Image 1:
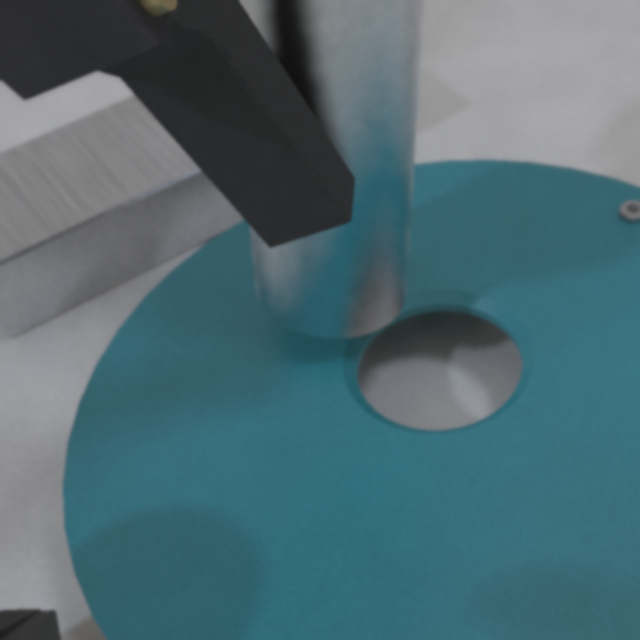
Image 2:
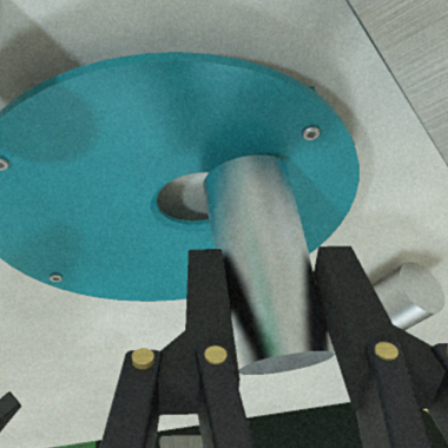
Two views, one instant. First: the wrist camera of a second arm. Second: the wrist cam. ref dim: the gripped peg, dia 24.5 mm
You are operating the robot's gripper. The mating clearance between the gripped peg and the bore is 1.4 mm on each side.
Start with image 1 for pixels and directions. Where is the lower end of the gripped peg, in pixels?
(332, 287)
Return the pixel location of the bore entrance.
(438, 357)
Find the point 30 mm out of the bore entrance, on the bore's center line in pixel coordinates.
(419, 208)
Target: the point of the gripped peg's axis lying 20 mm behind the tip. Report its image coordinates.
(330, 181)
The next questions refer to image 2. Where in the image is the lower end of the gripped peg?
(244, 178)
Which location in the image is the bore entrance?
(199, 204)
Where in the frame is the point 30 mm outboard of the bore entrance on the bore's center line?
(208, 287)
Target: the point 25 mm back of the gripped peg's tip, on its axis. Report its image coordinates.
(262, 258)
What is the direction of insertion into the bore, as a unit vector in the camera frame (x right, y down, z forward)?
[-0.06, -0.86, 0.51]
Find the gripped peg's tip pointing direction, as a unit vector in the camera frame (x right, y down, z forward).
[-0.14, -0.92, 0.37]
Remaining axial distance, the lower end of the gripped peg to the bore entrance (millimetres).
4.5 mm
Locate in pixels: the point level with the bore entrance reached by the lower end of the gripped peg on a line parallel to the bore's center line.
(242, 166)
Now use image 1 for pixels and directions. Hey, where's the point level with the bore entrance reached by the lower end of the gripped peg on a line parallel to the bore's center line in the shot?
(337, 307)
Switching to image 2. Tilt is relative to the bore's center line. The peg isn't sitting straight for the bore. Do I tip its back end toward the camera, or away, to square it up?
Toward
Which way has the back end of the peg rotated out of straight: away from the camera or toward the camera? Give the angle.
Away from the camera, 10°
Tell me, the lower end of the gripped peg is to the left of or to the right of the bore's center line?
Right
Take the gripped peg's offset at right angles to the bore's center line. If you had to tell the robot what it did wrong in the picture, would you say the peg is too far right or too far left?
I'd say it's too far right.
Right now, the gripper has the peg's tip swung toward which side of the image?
Left
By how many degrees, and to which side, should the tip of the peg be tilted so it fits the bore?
3° to the right
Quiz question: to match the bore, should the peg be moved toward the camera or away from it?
Away from it
